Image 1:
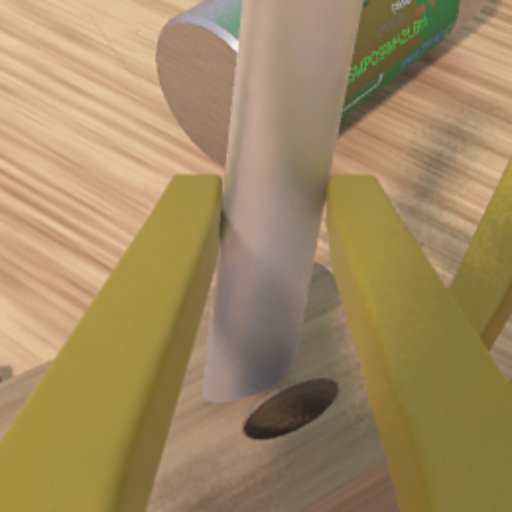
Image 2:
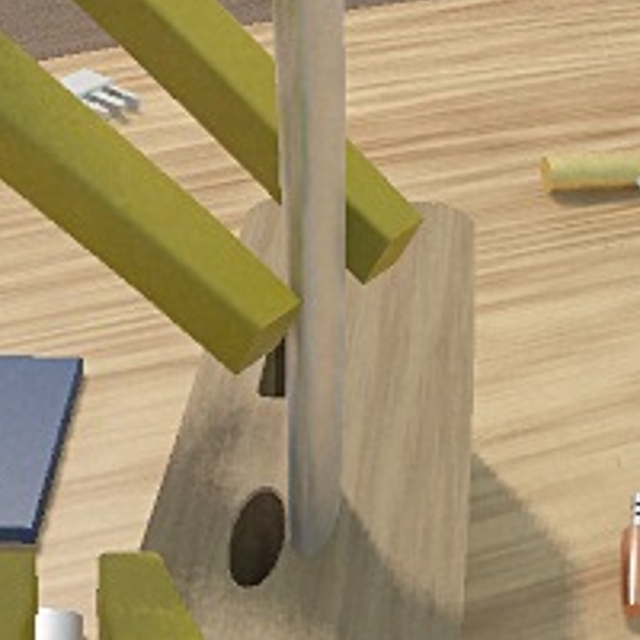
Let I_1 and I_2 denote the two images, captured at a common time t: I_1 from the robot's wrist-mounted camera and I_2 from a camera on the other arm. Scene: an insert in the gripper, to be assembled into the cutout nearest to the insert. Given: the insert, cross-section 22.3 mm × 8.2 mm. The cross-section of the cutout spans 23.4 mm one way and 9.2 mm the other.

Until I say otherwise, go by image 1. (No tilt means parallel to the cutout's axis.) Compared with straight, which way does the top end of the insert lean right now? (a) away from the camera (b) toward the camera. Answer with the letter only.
a

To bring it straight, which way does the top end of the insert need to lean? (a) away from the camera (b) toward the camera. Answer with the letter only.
b

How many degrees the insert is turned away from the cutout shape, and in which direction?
2.9° clockwise

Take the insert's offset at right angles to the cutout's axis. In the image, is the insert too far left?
Yes

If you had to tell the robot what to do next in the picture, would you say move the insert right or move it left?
I'd say move it right.

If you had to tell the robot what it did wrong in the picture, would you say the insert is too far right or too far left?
I'd say it's too far left.

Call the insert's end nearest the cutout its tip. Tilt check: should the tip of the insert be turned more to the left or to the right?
right

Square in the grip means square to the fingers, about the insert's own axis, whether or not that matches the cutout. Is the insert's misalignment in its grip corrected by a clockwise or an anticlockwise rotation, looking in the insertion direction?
Clockwise

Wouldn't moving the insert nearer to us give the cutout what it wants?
Yes
